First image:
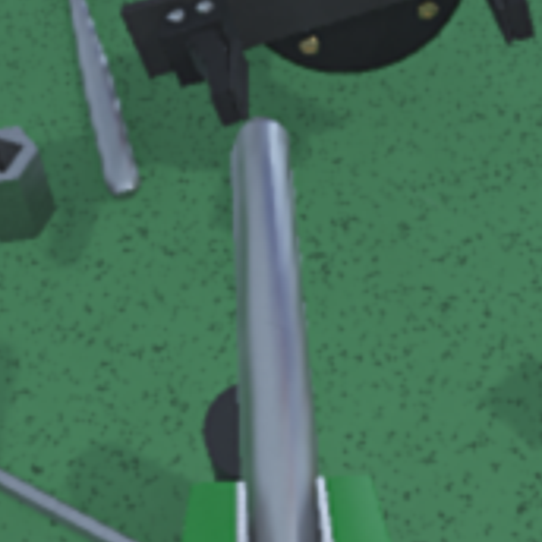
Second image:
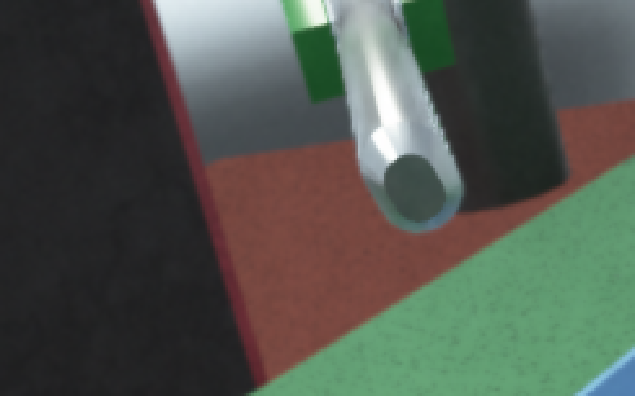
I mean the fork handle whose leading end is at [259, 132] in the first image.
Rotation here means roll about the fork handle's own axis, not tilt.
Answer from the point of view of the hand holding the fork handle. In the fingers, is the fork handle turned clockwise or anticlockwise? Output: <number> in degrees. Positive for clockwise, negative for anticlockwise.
15
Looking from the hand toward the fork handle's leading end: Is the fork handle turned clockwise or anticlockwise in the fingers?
Clockwise
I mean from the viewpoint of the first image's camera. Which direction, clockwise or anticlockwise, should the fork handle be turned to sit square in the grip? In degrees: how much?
Anticlockwise, 15°
